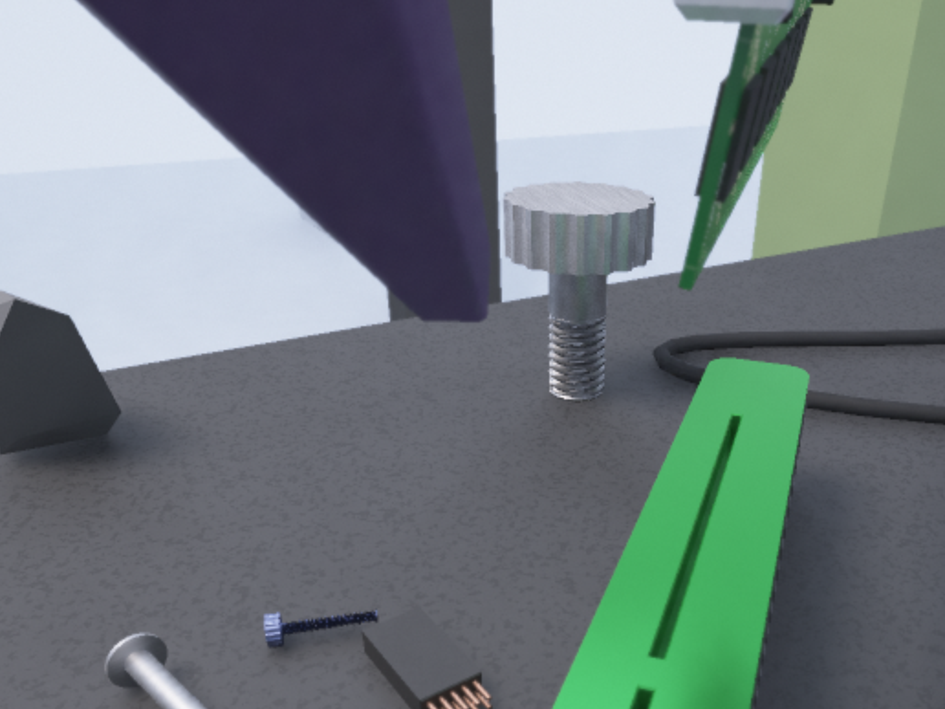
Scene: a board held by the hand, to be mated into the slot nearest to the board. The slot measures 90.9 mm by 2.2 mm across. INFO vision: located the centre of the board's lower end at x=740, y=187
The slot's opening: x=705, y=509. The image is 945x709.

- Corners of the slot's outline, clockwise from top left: x=731, y=417, x=740, y=418, x=666, y=651, x=652, y=648
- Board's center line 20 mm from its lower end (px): x=775, y=50
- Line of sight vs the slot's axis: 59°
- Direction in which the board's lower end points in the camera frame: [-0.17, 0.78, 0.61]
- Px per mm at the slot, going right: 5.1
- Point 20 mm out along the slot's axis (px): x=715, y=416
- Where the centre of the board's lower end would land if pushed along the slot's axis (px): x=705, y=509
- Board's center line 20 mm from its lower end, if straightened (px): x=755, y=46
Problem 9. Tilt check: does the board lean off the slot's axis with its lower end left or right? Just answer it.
Left
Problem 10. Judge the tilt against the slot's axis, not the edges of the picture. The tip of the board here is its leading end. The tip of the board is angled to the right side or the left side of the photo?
It is angled to the left side.
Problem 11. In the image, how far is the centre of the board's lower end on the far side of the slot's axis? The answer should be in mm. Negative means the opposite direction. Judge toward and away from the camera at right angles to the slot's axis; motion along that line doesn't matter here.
-0.2
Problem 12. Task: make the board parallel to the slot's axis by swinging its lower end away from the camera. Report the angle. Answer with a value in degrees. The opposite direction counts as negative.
-6
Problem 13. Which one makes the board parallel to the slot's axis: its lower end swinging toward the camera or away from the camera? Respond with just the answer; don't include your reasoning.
Toward
